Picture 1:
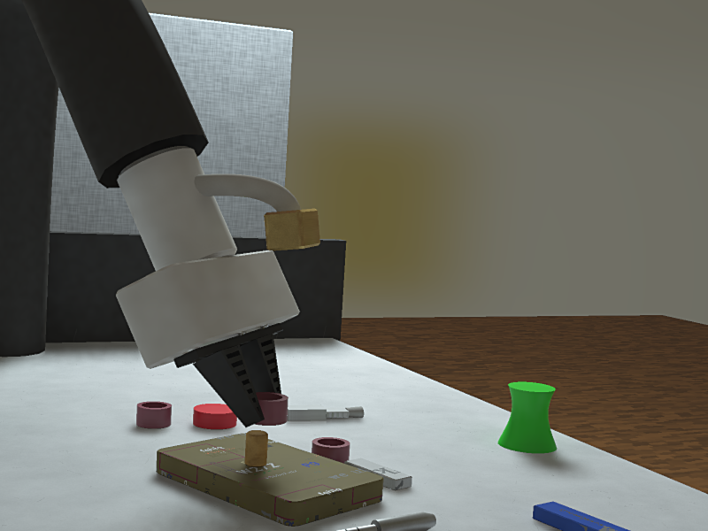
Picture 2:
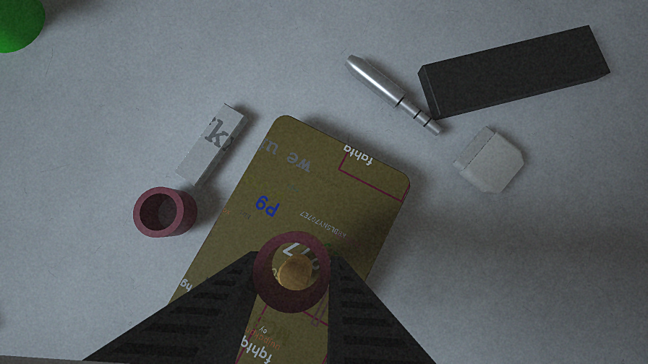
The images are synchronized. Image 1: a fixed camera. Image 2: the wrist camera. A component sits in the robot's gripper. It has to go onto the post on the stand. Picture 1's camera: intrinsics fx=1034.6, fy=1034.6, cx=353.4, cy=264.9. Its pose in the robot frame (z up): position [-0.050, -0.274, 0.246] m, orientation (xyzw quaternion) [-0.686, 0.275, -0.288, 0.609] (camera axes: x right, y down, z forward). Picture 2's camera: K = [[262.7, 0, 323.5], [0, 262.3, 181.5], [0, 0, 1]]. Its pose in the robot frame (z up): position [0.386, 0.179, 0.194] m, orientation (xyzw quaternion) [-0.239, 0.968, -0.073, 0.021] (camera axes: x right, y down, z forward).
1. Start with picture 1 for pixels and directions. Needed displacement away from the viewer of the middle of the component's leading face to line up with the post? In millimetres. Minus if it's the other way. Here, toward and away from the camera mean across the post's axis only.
+4.1
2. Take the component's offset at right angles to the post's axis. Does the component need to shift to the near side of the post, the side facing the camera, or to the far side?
far
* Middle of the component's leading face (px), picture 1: (265, 420)
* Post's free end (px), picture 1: (257, 432)
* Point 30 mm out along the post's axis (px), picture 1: (259, 386)
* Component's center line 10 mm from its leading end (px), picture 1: (266, 405)
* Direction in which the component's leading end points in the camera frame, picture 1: [-0.06, 0.99, 0.09]
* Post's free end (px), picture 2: (293, 276)
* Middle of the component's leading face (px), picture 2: (296, 264)
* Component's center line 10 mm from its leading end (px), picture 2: (293, 269)
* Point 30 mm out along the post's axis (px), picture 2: (282, 295)
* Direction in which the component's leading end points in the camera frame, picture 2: [0.01, 0.15, 0.99]
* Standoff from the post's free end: 9.0 mm
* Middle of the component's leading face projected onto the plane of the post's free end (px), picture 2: (298, 261)
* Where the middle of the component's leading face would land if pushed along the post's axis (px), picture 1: (265, 434)
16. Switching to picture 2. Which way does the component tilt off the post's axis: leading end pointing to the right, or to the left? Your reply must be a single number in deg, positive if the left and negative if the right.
0
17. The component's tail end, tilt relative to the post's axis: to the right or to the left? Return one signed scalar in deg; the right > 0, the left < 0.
0
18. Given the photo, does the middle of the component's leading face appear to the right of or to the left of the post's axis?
Right
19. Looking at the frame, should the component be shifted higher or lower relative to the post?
Lower
